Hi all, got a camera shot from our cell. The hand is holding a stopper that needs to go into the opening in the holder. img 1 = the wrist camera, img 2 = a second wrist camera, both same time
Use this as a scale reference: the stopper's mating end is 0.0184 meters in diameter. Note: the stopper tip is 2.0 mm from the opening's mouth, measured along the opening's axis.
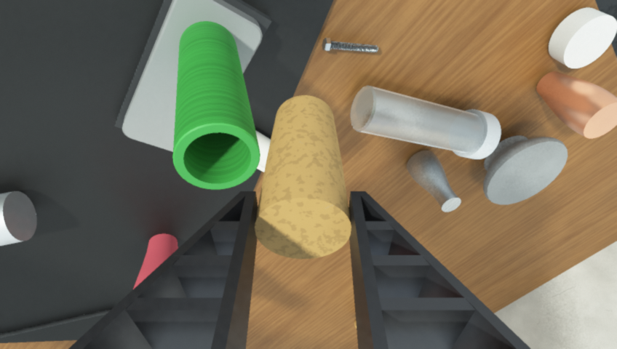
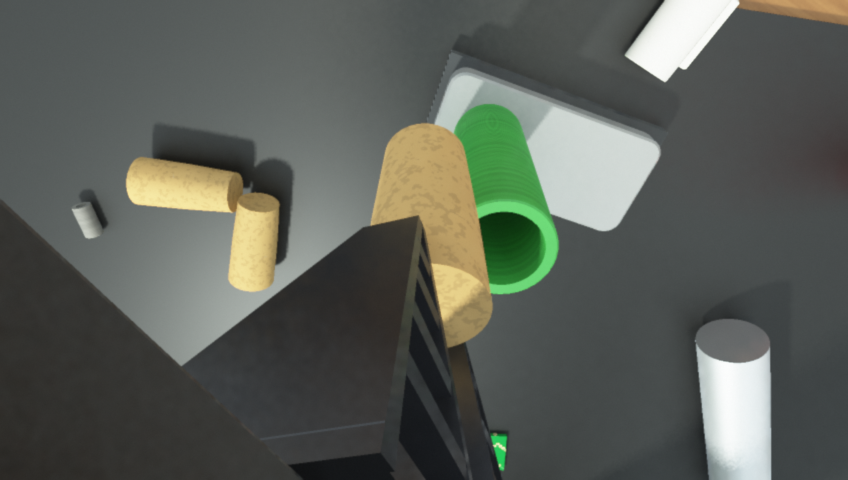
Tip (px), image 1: (304, 120)
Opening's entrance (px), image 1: (218, 159)
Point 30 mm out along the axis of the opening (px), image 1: (225, 239)
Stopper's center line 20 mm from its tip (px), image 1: (304, 168)
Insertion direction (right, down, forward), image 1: [-0.23, -0.65, 0.72]
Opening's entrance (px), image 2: (502, 249)
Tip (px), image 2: (425, 159)
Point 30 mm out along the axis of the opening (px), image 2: (513, 338)
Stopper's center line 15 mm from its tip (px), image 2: (425, 205)
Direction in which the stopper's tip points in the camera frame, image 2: [0.00, -0.67, 0.74]
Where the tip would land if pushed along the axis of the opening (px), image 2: (425, 155)
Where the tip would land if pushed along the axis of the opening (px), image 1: (303, 116)
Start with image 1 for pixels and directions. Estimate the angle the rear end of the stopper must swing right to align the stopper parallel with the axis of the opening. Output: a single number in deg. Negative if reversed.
+13
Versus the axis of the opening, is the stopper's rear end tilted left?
Yes
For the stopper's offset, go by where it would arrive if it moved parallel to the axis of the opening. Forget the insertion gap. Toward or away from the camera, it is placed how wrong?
Too much toward the camera
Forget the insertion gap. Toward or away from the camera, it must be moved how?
Away from the camera
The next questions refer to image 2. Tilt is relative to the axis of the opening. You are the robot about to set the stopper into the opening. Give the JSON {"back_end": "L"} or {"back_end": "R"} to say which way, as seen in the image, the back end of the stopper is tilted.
{"back_end": "R"}
